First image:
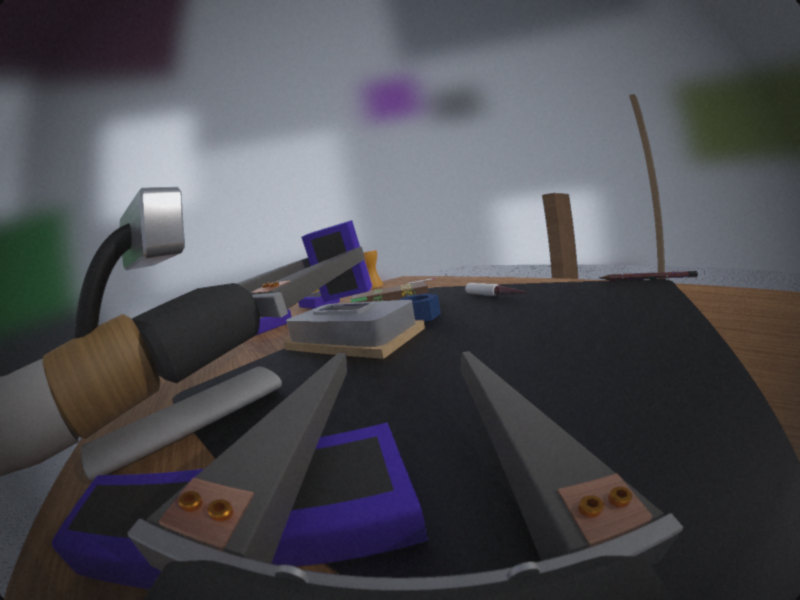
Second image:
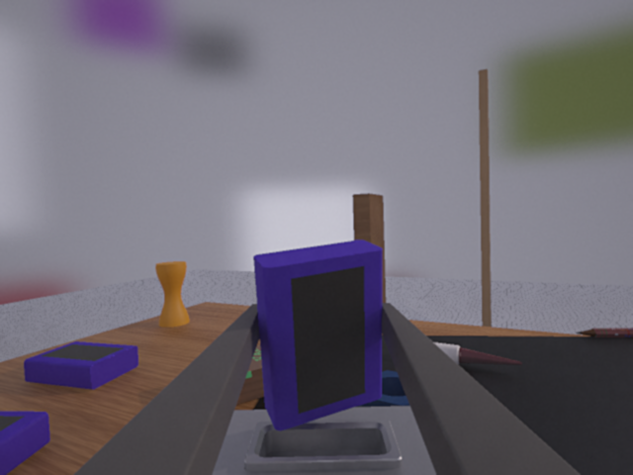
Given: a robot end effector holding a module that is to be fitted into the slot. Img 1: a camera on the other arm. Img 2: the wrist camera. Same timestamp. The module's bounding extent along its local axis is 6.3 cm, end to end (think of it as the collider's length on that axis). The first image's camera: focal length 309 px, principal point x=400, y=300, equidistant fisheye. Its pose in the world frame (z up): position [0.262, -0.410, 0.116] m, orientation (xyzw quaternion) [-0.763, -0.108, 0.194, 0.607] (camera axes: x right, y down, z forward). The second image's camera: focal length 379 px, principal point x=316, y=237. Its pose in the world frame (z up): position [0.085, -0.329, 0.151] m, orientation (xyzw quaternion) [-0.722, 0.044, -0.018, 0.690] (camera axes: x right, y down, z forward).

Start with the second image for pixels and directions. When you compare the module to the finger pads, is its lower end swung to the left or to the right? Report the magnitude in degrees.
Right, 1°
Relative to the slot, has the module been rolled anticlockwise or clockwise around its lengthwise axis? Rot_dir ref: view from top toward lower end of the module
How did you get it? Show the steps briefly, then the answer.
Across its lower end, its midline runs from x=269, y=417 to x=372, y=385
Matched to the slot, that would run from x=267, y=402 to x=380, y=399
So it's rolled about 23° anticlockwise
Answer: Anticlockwise
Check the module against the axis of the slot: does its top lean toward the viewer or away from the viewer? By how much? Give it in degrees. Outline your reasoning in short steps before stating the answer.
If it were straight, the module would be seen about 64° from end-on
It's seen about 53° from end-on
Its top leans 64 - 53 = 11° toward the viewer, so its lower end points away from the viewer
Answer: Toward, 11°
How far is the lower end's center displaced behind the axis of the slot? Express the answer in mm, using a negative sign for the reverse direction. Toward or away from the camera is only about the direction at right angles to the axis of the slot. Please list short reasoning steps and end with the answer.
The second image: lower end at x=324, y=400, slot at x=322, y=438
The first image: lower end at x=347, y=293, slot at x=343, y=307
Let g be the gap along the axis, d the offset away from the second image's camera, and s the offset to the right in the second image
s ≈ 1.1 mm
In the second image it looks 13.4 mm out along the axis: 0.86 g + 0.51 d = 13.4
In the first image it looks 6.8 mm across the axis (right is positive): 0.67 d + 0.75 s = 6.8
Solving: g = 10.3 mm, d = 8.9 mm
Answer: 8.9
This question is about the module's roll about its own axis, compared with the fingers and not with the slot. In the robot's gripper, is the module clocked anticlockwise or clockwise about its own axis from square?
Anticlockwise
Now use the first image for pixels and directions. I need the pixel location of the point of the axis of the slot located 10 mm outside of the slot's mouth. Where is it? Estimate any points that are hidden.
x=340, y=296
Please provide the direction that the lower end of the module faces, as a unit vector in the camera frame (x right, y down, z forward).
[0.26, 0.90, 0.35]
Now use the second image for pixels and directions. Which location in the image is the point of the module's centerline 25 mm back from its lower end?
x=322, y=345
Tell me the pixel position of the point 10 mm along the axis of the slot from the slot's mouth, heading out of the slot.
x=321, y=412
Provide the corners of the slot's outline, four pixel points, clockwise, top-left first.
x=265, y=426, x=380, y=423, x=388, y=451, x=257, y=454
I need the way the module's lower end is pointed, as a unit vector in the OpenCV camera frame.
[0.04, 0.97, 0.24]
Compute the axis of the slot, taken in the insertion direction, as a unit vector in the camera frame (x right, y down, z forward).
[0.03, 1.00, 0.05]
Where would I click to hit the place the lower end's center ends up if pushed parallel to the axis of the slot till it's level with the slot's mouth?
x=324, y=425
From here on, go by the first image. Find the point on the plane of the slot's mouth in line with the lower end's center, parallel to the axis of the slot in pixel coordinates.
x=349, y=304
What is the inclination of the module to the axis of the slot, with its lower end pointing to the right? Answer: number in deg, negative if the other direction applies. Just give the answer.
7
